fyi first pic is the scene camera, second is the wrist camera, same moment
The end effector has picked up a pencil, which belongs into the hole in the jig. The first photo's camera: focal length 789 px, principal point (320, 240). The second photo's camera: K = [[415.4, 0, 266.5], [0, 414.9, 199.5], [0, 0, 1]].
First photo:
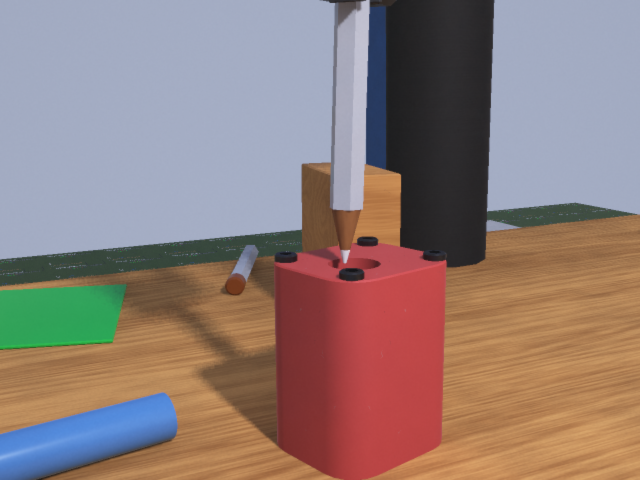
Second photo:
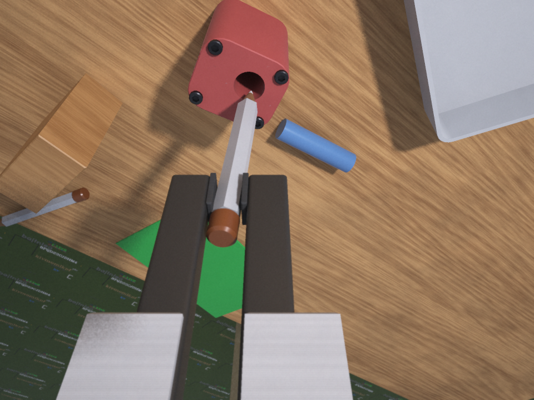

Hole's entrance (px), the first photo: (354, 263)
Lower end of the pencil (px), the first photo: (344, 262)
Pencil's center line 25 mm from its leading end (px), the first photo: (347, 175)
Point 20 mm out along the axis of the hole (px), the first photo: (354, 194)
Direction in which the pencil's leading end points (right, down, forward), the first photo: [-0.02, 0.99, 0.17]
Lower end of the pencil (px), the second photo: (251, 91)
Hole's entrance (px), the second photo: (249, 86)
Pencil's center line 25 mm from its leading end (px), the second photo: (245, 117)
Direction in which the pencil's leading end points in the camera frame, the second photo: [0.07, -0.66, 0.74]
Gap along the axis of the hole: 0.2 mm
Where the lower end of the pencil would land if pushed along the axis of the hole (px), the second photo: (251, 91)
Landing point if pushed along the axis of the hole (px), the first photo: (344, 263)
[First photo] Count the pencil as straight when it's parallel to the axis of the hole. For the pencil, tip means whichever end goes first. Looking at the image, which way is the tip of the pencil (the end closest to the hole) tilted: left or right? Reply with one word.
left
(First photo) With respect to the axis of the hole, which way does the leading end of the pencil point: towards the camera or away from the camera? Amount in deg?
2° towards
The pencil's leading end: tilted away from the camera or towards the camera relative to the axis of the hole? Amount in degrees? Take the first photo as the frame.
2° towards
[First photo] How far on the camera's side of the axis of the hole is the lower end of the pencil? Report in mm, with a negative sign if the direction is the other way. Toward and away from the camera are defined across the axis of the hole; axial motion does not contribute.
-0.2
